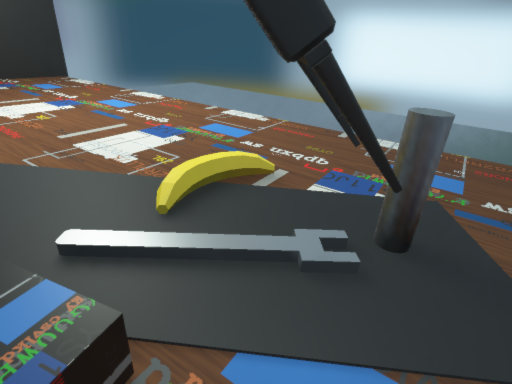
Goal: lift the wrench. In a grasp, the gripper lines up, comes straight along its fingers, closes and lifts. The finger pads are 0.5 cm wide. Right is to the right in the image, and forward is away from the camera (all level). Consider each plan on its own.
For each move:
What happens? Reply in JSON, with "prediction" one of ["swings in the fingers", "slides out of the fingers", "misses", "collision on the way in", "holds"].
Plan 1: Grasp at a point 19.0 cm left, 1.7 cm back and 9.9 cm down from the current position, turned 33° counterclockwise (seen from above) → {"prediction": "collision on the way in"}
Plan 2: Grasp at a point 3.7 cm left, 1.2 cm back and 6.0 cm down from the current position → {"prediction": "slides out of the fingers"}
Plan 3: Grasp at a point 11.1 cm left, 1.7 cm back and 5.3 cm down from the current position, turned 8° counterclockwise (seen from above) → {"prediction": "misses"}
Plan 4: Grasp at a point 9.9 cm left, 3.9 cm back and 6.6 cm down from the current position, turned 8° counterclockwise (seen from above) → {"prediction": "holds"}
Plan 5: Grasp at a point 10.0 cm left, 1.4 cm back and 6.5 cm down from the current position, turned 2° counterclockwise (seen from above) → {"prediction": "holds"}
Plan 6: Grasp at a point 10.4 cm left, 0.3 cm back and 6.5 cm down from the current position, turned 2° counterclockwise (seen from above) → {"prediction": "holds"}
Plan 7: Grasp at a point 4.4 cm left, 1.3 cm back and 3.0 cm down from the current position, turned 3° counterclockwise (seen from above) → {"prediction": "misses"}
